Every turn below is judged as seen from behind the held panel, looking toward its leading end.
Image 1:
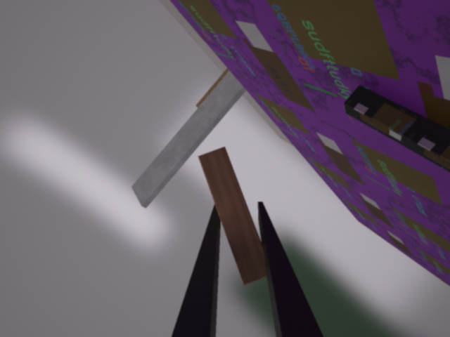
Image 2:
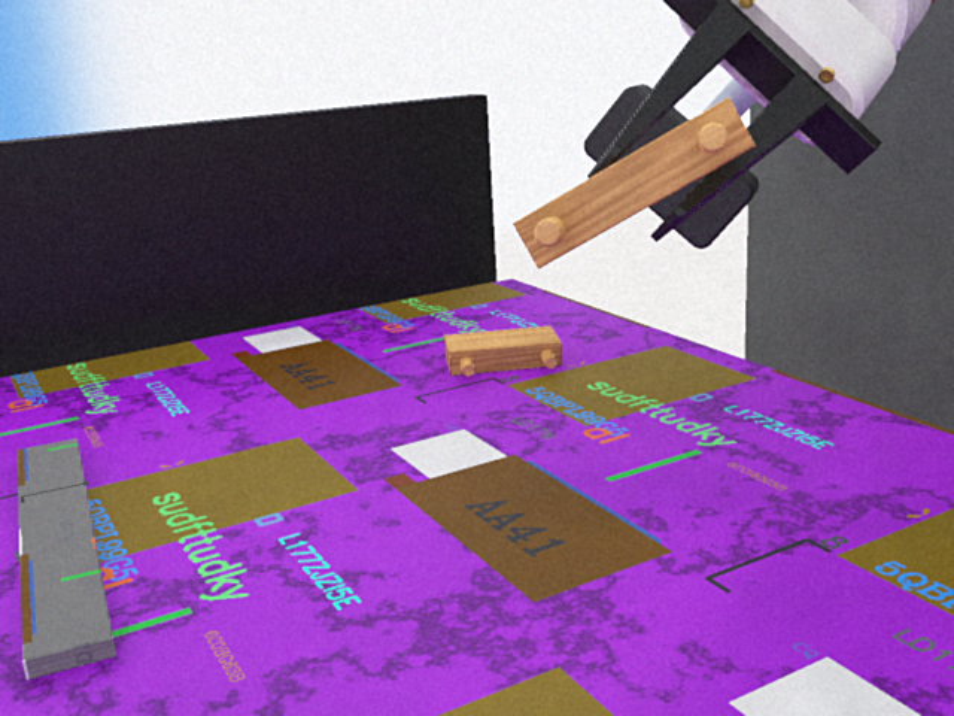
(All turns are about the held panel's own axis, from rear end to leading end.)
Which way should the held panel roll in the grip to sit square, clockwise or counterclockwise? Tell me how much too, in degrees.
Clockwise, 17°
